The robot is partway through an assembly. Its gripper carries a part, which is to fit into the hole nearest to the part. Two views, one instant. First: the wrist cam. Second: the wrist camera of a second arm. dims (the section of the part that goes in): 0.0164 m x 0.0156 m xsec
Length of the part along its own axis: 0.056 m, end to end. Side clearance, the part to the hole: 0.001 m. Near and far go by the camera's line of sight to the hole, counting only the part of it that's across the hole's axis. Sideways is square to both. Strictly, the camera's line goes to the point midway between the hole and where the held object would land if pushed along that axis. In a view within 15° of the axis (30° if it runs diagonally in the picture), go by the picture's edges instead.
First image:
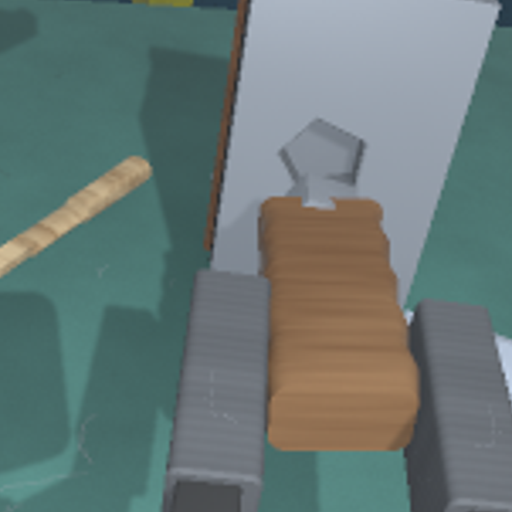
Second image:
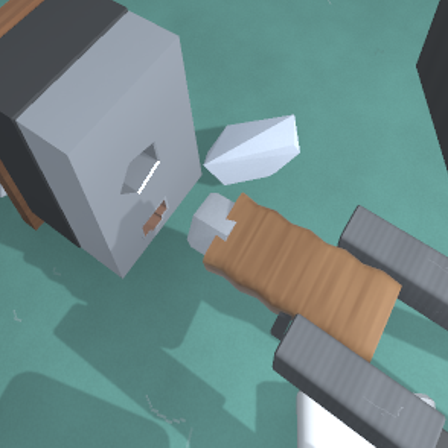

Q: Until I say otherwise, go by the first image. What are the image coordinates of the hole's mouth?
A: [323, 161]
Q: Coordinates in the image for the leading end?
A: [316, 205]
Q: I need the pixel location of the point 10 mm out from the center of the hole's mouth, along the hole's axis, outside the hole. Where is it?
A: [325, 184]
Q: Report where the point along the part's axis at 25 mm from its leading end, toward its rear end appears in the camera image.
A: [326, 285]
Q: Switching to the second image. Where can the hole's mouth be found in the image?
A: [140, 171]
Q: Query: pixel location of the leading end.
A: [201, 216]
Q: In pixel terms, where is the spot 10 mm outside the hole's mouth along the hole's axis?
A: [165, 187]
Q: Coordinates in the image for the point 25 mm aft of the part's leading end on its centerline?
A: [277, 262]
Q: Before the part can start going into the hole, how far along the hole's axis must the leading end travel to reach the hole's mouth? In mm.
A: 26.2 mm
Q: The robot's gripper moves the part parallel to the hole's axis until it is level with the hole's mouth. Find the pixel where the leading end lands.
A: [132, 172]
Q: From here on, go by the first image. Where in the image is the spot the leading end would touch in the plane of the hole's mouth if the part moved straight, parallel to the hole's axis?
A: [313, 142]
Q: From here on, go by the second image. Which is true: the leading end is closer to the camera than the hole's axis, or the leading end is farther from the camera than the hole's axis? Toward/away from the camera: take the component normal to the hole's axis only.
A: Closer
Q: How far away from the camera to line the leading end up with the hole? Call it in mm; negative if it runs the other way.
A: 5.0
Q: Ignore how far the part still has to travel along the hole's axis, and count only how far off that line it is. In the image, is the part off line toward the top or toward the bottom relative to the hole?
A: Toward the bottom
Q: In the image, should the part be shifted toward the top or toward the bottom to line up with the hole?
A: Toward the top
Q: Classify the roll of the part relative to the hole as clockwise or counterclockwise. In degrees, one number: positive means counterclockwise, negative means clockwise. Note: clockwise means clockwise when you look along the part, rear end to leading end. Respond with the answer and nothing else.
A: 7
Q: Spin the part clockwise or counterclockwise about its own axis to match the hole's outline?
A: Clockwise
